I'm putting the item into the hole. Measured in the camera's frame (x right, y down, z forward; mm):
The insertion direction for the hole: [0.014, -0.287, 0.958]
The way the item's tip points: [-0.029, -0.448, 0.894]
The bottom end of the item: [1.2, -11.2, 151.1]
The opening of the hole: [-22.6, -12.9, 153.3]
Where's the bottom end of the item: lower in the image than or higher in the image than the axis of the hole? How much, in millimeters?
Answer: Lower, 1.0 mm

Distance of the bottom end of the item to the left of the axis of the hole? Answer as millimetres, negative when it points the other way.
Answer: -23.9

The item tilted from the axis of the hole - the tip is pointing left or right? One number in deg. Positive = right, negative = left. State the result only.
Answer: -2

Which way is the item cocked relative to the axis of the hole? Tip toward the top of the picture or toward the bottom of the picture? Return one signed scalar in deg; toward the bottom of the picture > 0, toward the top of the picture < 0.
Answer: -10
